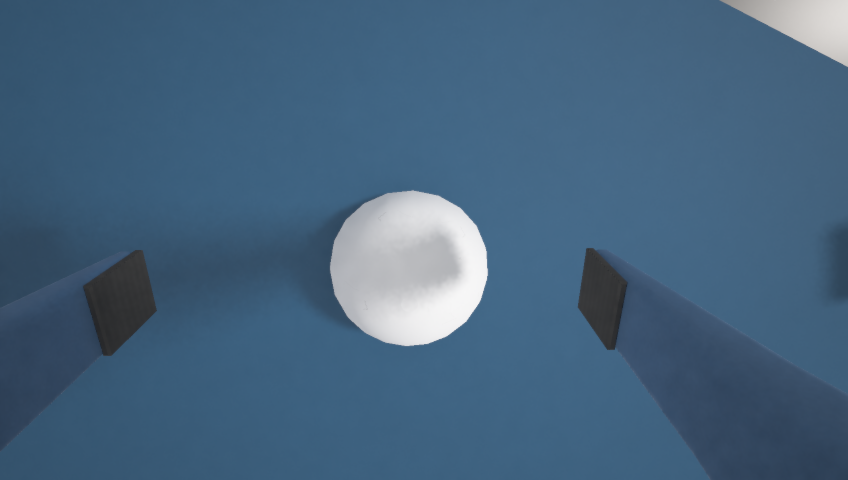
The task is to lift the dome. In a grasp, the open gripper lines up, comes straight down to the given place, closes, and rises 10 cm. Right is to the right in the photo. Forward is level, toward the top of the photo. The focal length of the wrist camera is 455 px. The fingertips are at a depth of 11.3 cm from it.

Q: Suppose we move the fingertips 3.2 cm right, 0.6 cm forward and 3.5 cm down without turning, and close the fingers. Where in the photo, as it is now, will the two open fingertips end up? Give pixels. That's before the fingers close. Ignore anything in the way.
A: [308, 211] and [643, 211]

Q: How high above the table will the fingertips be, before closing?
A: 1.4 cm

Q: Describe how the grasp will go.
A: A finger catches its edge, and pushes it aside.

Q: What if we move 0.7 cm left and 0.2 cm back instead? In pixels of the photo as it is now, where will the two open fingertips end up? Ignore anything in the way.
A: [123, 287] and [552, 284]

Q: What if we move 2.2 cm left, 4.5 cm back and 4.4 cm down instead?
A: [180, 337] and [467, 334]

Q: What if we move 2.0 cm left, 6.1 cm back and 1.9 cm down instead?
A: [158, 423] and [479, 417]

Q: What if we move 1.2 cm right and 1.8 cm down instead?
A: [226, 252] and [600, 250]
